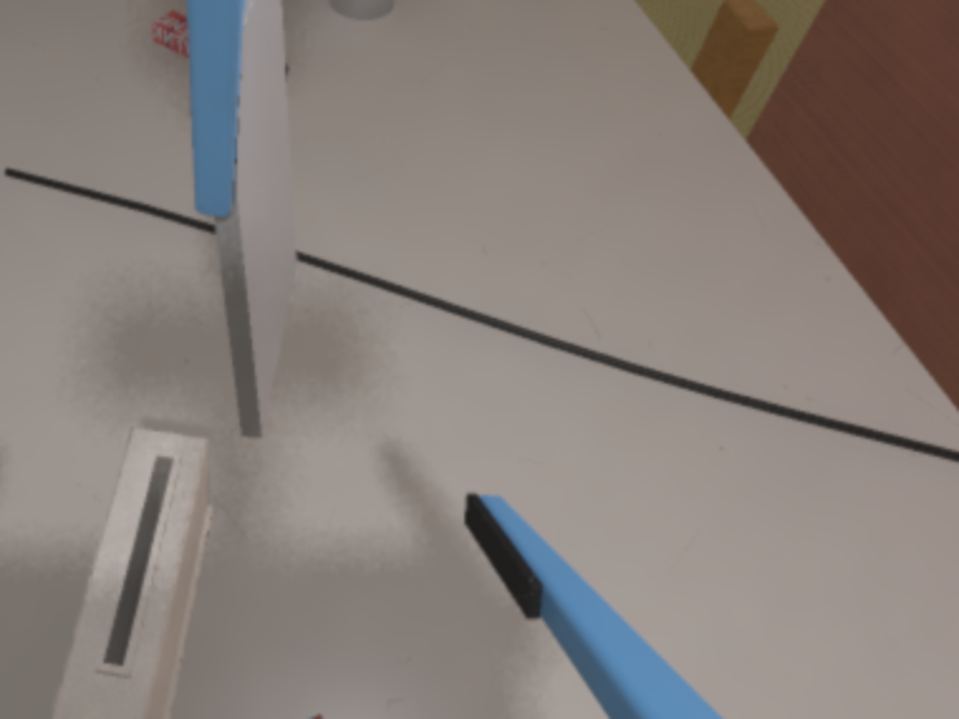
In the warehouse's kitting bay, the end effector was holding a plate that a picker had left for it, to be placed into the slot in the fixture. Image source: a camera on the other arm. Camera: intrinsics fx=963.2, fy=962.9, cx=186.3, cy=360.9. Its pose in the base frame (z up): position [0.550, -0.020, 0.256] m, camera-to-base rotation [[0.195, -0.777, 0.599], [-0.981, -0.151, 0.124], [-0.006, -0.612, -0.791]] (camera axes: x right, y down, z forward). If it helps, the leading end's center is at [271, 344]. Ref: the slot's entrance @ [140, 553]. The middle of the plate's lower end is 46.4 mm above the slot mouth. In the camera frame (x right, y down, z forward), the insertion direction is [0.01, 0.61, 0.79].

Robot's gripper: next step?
Tilt the plate's tail end 6.9° to the right and 8.8° toward the viewer, pivoting on its leading end. Shift the plate 29 mm to the left and 27 mm toward the viewer. Then push it straight in.
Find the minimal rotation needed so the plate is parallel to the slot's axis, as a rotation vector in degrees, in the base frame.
[8, -7, 0]
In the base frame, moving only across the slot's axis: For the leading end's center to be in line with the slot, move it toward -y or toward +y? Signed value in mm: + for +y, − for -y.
24
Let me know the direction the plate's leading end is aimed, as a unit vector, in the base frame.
[-0.13, -0.14, -0.98]
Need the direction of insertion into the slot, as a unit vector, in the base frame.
[0.00, 0.00, -1.00]
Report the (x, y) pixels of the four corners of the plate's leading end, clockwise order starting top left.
[279, 266], [296, 266], [262, 438], [241, 437]
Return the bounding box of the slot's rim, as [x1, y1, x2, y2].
[103, 455, 173, 666]
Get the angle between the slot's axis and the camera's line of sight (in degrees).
26.6
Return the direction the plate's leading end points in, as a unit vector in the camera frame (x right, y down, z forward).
[0.12, 0.72, 0.68]
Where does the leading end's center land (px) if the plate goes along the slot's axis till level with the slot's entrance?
[260, 457]
